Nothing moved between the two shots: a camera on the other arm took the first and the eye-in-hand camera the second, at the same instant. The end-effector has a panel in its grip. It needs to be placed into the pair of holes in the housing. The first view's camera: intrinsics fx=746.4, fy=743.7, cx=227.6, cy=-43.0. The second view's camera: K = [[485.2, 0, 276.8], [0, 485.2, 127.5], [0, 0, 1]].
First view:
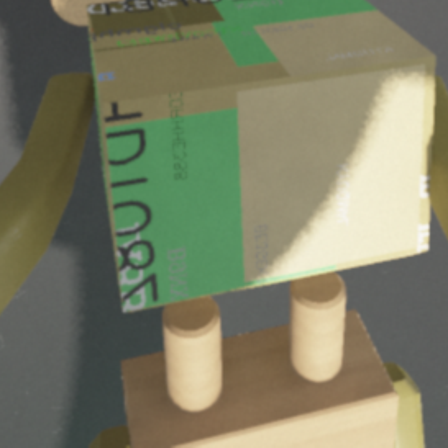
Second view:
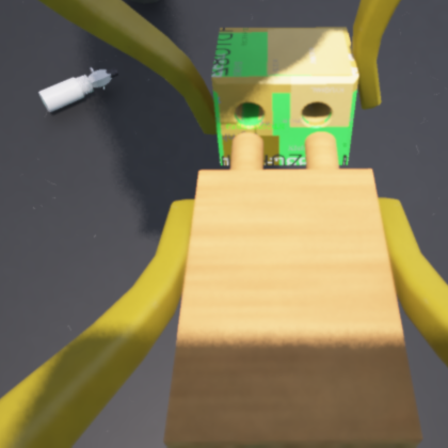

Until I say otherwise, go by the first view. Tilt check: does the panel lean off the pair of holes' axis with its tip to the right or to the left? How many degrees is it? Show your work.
Tip at (255, 297)
20 mm back along its center line: (255, 400)
If it were straight, that would be at (259, 413)
The difference has a component of 3.4 px to the left
At about 6.97 px/mm, that's 3.4 / 6.97 = 0.5 mm
Its tail end leans asin(0.5 / 20) = 1° that way, so its tip points to the right
Answer: right, 1°

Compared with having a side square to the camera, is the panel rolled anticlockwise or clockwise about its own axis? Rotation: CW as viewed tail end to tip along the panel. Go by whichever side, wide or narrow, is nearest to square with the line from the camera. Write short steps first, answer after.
Across its tip, its midline runs from (163, 316) to (343, 279)
Square to the camera, that would run from (162, 296) to (349, 298)
So it's rolled about 16° clockwise
Answer: clockwise

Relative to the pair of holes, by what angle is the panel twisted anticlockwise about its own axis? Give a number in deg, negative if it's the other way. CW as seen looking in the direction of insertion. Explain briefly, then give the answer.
Across its tip, its midline runs from (163, 316) to (343, 279)
Matched to the pair of holes, that would run from (163, 316) to (343, 279)
So it's rolled about 0°
Answer: 0

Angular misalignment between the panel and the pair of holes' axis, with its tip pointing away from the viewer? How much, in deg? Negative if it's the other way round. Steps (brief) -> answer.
Tip at (255, 297)
20 mm back along its center line: (255, 400)
If it were straight, that would be at (259, 413)
The difference has a component of 12.7 px away from the viewer
At about 6.0 px/mm, that's 12.7 / 6.0 = 2.1 mm
Its tail end leans asin(2.1 / 20) = 6° that way, so its tip points toward the viewer
Answer: -6

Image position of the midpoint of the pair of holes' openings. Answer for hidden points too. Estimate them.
(252, 230)

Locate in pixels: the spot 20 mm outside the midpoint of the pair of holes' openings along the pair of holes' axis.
(257, 354)

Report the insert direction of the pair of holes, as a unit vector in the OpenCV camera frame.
[-0.04, -0.96, -0.28]

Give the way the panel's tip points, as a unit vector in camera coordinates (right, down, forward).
[-0.02, -0.92, -0.38]

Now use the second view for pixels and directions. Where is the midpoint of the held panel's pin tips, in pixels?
(283, 141)

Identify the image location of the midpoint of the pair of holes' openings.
(282, 115)

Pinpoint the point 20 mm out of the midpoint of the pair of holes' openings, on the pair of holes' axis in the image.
(284, 168)

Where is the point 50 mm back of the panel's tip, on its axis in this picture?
(289, 351)

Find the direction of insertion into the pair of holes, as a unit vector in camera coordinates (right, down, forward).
[-0.01, -0.63, 0.77]

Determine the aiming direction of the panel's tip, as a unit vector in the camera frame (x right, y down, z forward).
[-0.01, -0.71, 0.70]

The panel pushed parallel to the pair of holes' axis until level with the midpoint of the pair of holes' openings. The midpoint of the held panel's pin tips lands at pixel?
(283, 115)

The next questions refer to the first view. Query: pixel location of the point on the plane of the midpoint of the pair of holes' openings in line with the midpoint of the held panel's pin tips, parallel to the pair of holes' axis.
(253, 230)
